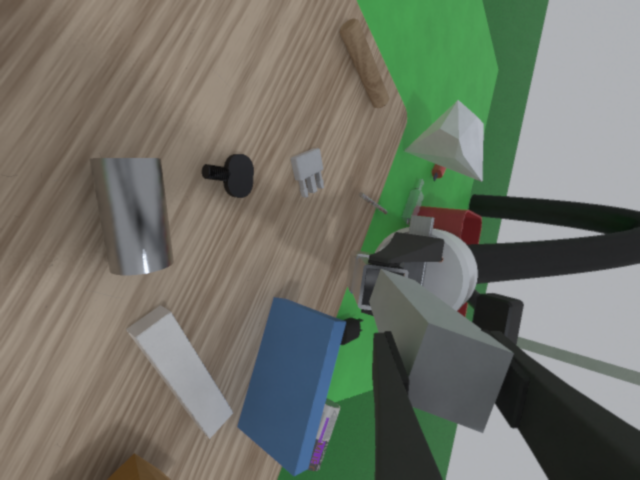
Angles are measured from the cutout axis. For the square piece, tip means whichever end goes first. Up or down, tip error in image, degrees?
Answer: Down 2°
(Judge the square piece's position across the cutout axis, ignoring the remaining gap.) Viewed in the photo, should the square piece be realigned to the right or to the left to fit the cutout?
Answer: Left
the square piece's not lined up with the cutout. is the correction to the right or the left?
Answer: to the left
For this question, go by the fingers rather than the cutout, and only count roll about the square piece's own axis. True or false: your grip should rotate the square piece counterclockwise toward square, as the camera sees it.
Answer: True
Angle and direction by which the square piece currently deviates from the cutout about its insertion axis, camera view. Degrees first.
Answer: 11° clockwise
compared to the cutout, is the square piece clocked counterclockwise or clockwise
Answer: clockwise
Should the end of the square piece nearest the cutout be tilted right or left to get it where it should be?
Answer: left
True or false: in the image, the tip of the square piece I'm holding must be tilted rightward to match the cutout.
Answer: False
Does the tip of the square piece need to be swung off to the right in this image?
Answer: No.
